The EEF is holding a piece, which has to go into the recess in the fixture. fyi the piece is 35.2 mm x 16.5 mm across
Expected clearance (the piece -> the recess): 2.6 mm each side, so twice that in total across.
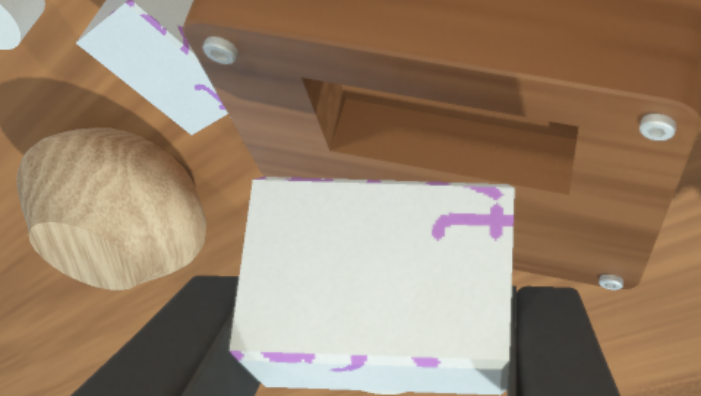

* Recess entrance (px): (443, 139)
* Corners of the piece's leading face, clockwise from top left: (262, 176), (507, 184), (505, 227), (285, 220)
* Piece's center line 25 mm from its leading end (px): (376, 373)
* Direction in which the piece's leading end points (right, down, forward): [0.04, -0.94, 0.33]
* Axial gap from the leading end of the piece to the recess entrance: 13.9 mm
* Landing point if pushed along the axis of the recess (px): (413, 120)
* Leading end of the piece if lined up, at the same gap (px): (421, 221)
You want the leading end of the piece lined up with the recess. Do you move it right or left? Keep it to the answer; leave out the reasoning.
Right
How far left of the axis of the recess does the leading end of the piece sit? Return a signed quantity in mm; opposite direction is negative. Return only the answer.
5.0
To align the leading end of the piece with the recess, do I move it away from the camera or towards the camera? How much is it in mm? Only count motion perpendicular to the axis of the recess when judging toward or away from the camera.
Away, 3.3 mm
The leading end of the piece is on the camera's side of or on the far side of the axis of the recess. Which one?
Camera's side
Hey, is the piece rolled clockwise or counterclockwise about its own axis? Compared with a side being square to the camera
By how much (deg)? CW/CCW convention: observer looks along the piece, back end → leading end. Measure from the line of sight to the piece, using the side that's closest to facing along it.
Counterclockwise, 8.0 degrees
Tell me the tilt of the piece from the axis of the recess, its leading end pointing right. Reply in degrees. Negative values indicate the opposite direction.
-10.0
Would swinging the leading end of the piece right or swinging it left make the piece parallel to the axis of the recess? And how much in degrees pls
Right, 10.0 degrees
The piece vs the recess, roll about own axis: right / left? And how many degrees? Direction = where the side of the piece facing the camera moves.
Right, 1.1 degrees
